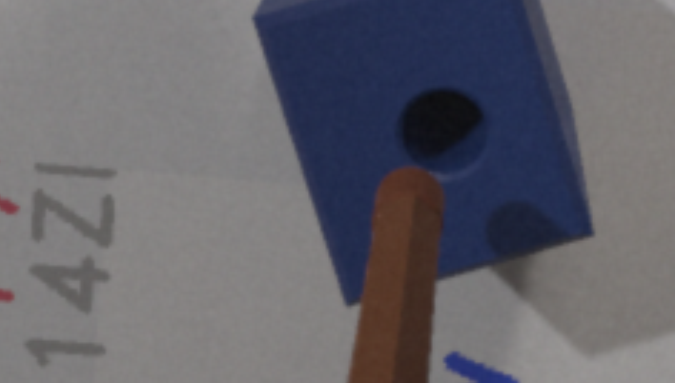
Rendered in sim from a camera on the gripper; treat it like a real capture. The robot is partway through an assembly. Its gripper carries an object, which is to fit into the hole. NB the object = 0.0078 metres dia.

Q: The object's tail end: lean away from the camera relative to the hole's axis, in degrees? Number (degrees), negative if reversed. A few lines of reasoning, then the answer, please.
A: If it were straight, the object would be seen about 21° from end-on
It's seen about 21° from end-on
Its tail end leans 21 - 21 = 0°
Final answer: 0
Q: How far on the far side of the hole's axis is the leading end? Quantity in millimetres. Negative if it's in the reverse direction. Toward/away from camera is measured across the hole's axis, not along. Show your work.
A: Leading end at (410,197), hole at (444,134)
Gap along the axis ≈ 18.0 mm
Pushed straight in, it lands at (416,144)
Its miss has a component of 13.1 px farther from the camera
Scale that way ≈ 7.78 px/mm
Offset = 13.1 / 7.78 = 1.7 mm
Final answer: +1.7
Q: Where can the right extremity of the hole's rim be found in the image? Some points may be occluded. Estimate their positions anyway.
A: (487,137)
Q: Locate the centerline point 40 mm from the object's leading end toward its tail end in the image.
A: (390,357)
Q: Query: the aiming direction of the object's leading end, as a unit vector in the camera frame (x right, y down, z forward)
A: [0.00, -0.11, 0.99]
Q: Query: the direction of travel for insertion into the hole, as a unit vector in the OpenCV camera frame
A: [0.00, -0.11, 0.99]
